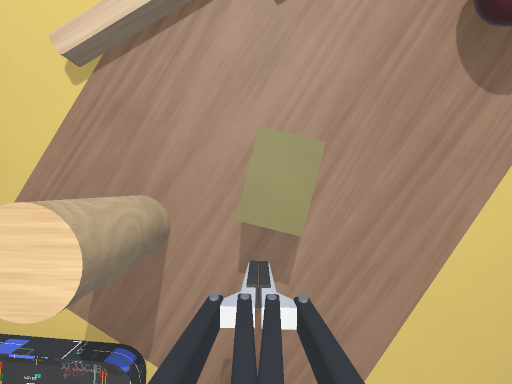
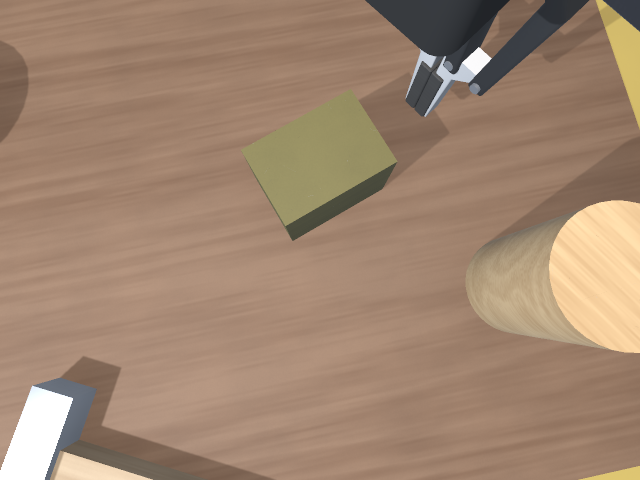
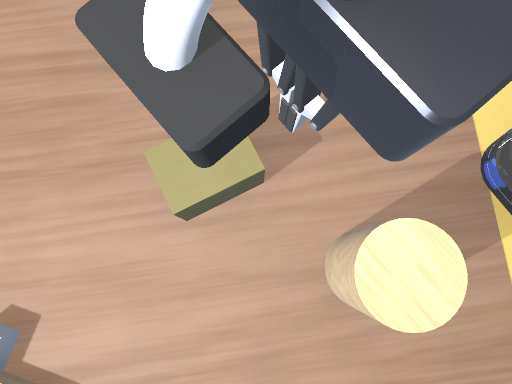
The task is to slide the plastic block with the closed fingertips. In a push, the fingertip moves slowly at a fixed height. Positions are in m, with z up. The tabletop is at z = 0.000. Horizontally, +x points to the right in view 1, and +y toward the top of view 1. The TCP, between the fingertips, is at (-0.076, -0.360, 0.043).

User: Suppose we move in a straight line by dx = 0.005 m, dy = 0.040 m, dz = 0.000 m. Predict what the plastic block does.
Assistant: It slides along with almost no turn.

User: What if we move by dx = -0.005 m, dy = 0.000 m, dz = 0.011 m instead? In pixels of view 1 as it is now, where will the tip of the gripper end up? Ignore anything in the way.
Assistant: (252, 275)

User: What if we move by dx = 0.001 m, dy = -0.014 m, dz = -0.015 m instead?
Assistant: (259, 278)

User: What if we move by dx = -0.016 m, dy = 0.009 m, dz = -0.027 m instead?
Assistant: (241, 246)

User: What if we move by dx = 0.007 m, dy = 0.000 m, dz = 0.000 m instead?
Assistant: (268, 269)

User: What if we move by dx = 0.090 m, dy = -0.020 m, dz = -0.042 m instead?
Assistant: (352, 273)

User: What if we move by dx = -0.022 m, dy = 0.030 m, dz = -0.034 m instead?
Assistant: (234, 221)
